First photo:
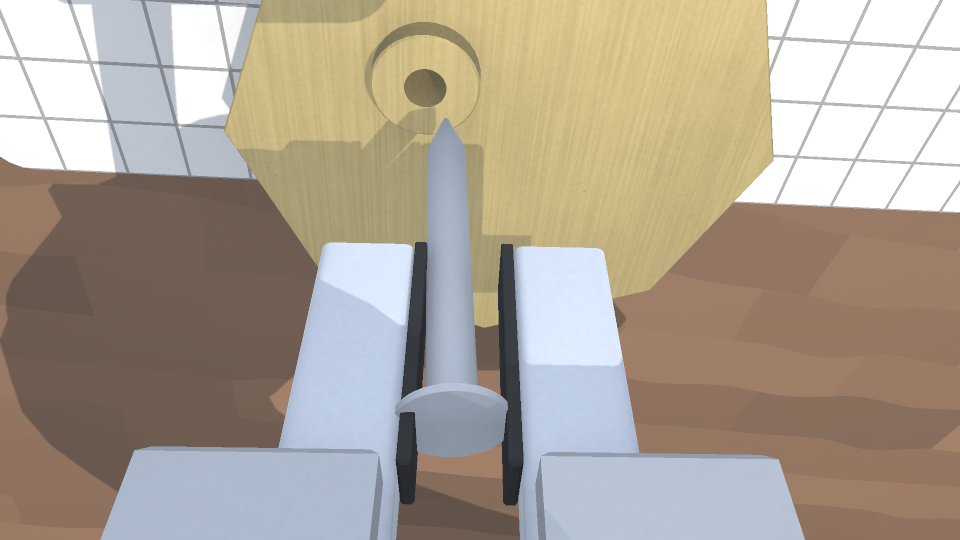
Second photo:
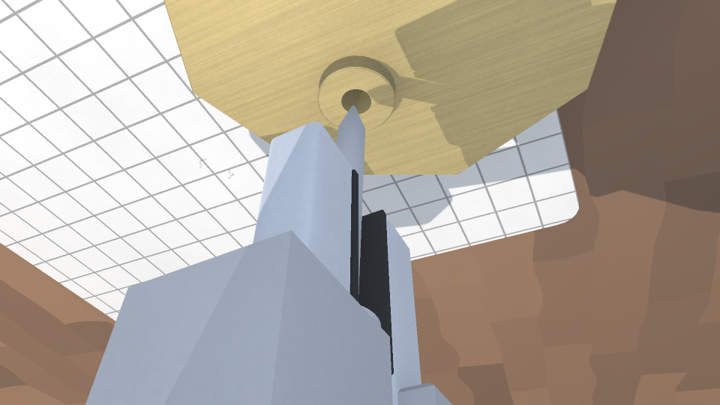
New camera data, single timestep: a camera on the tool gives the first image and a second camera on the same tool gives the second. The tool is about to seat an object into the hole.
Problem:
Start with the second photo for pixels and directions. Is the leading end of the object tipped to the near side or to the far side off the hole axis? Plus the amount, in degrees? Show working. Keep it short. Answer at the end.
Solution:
Leading end at [353, 107]
10 mm back along its center line: [351, 133]
If it were straight, that would be at [351, 134]
The difference has a component of 1.4 px to the near side
At about 3.6 px/mm, that's 1.4 / 3.6 = 0.4 mm
Its back end leans asin(0.4 / 10) = 2° that way, so its leading end points to the far side
Answer: Far side, 2°

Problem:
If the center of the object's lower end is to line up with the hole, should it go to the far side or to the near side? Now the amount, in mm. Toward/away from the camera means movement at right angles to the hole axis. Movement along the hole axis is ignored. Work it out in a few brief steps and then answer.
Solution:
The second photo: leading end at [353, 107], hole at [356, 101]
The first photo: leading end at [445, 120], hole at [425, 88]
Let g be the gap along the axis, d the offset away from the second photo's camera, and s the offset to the right in the second photo
s ≈ -0.6 mm
In the second photo it looks 1.2 mm out along the axis: 0.58 g + 0.81 d = 1.2
In the first photo it looks 4.8 mm out along the axis: 0.5 g - 0.37 d + 0.79 s = 4.8
Solving: g = 7.6 mm, d = -4.0 mm
Answer: Far side, 4.0 mm
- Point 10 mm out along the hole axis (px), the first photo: [422, 119]
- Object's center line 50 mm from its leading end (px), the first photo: [450, 357]
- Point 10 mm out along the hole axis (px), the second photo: [354, 127]
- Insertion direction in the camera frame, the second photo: [0.03, -0.72, 0.69]
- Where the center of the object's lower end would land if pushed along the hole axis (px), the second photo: [354, 88]
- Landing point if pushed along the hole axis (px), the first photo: [446, 96]

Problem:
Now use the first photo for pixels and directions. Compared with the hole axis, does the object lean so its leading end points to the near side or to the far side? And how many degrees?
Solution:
Near side, 1°

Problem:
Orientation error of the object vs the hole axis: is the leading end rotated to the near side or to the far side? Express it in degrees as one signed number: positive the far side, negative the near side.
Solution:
-1
